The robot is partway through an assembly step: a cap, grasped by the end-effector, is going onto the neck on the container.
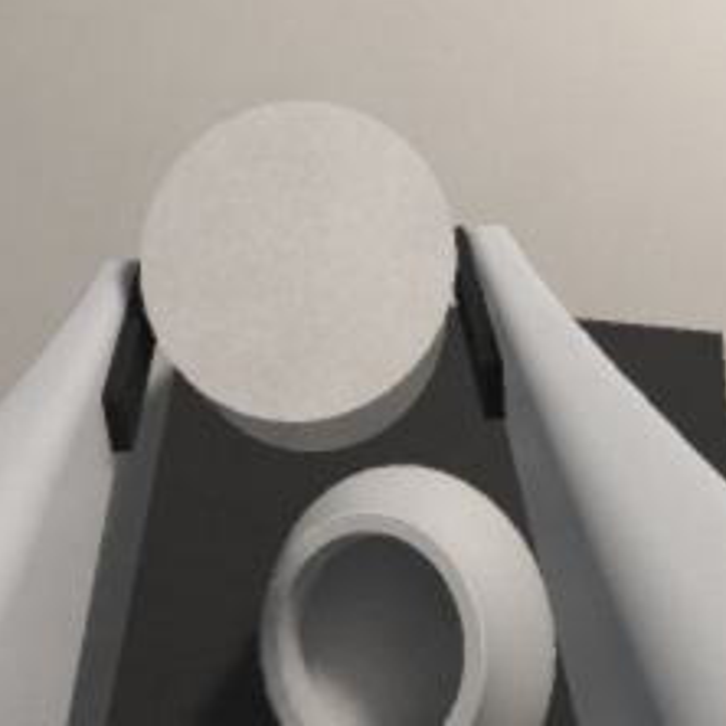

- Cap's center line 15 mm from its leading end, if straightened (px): x=292, y=275
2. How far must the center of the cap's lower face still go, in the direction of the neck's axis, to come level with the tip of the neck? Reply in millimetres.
Unclear from nearly end-on: about 23 to 42 mm. A look from the side would settle it.
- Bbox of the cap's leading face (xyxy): [182, 175, 445, 451]
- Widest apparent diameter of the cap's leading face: 276 px
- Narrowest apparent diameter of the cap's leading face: 263 px
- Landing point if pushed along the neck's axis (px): x=347, y=350
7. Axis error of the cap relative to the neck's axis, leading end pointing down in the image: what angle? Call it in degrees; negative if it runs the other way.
0
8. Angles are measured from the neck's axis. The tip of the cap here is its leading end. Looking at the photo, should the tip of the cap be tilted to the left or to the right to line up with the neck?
To the right.
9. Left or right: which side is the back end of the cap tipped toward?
Right
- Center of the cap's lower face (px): x=312, y=303
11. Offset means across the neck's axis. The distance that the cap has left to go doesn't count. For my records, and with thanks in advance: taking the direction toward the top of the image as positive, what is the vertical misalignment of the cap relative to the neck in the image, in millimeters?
+39.9 mm
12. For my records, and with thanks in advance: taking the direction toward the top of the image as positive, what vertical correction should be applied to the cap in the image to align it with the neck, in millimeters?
-39.9 mm
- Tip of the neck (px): x=370, y=640
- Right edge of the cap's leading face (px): x=445, y=300
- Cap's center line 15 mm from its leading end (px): x=304, y=274
